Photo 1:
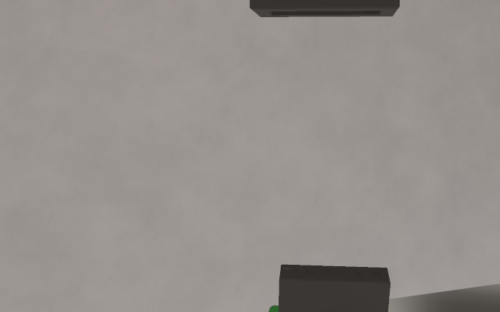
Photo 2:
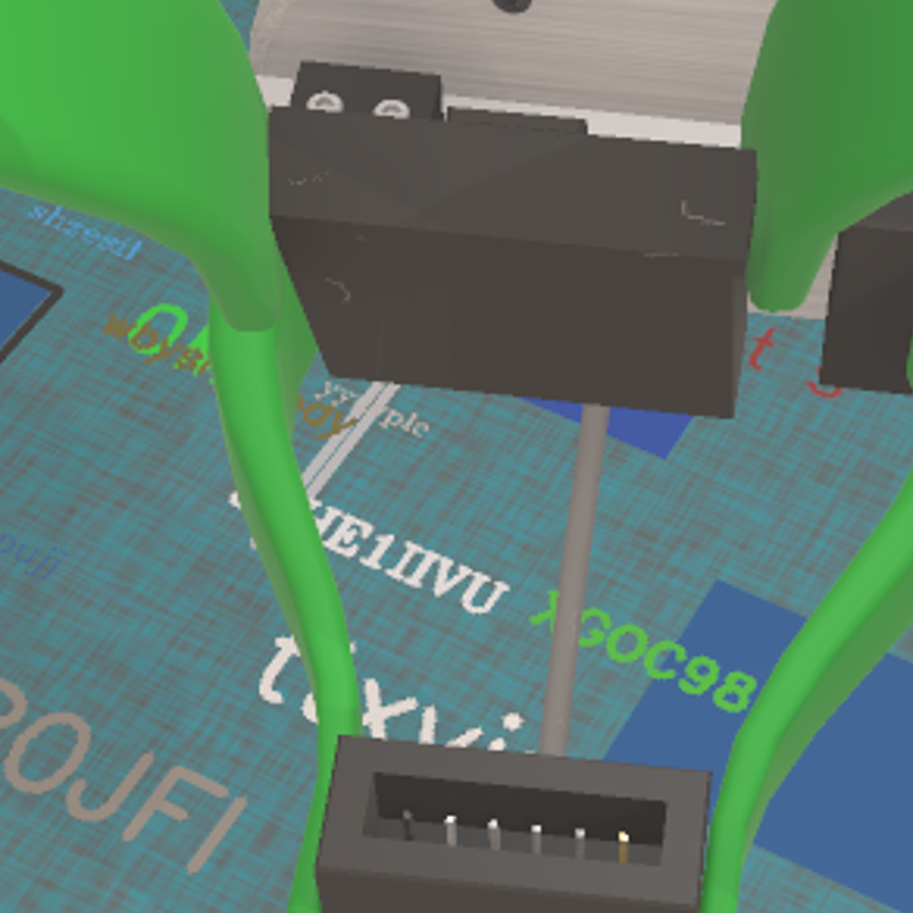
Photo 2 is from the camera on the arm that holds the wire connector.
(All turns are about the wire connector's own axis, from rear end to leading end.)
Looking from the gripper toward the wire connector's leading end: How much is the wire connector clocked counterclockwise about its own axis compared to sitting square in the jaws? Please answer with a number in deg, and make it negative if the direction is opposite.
-11
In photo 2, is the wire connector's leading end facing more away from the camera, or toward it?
away
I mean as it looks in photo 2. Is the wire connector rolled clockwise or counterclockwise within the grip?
clockwise
